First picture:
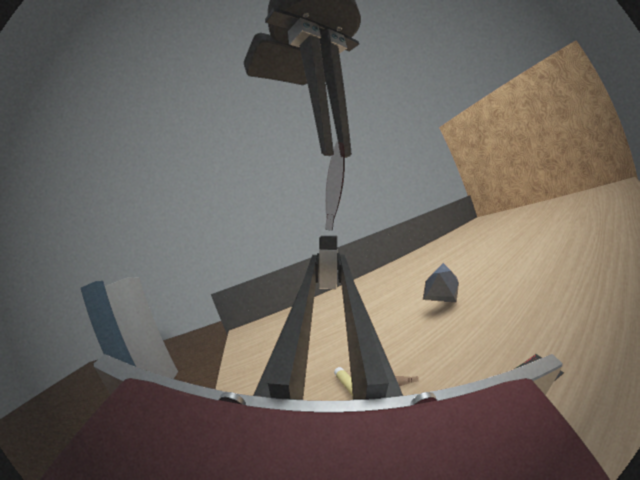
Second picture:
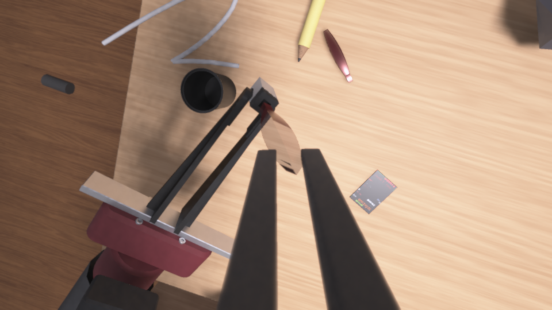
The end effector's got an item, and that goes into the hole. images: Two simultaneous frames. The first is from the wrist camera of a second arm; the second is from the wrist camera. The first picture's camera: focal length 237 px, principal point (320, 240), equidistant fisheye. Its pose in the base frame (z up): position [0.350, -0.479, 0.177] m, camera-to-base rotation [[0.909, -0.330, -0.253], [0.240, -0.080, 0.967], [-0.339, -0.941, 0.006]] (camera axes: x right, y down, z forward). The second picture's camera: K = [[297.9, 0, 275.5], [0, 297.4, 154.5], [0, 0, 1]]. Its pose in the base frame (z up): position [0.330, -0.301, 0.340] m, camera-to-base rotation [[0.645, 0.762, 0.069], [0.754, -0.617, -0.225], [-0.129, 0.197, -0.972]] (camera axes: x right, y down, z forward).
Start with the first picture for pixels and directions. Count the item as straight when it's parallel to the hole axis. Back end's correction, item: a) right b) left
b
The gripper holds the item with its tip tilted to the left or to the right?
The tip is tilted to the left.
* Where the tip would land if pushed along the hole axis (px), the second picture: (264, 105)
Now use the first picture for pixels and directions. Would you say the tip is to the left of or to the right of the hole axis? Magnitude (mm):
0.1 mm right
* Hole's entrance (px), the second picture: (264, 105)
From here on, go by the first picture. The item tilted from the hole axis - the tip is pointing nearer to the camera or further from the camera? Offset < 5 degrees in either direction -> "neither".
neither
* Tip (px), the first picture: (328, 230)
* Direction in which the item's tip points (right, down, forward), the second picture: [-0.21, -0.50, 0.84]
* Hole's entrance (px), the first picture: (328, 236)
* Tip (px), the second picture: (265, 107)
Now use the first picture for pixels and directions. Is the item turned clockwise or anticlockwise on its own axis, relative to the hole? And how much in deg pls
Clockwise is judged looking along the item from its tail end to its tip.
Can't tell exactly from this view: probably between 14 degrees clockwise and 14 degrees anticlockwise. I'd look again from closer, or from another side.
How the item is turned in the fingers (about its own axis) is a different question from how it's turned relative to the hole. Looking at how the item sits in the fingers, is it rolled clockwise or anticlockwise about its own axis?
Clockwise
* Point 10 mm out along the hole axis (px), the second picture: (265, 111)
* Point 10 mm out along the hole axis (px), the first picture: (328, 221)
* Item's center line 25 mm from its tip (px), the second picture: (274, 127)
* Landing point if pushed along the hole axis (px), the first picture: (328, 236)
